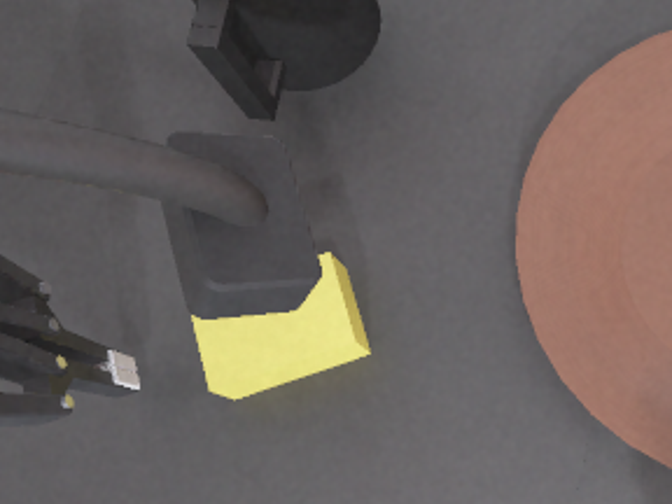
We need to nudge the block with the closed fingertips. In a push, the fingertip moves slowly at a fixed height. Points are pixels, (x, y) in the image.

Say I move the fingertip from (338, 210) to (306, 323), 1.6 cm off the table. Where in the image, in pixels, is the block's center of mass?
(281, 326)

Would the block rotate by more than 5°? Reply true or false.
true
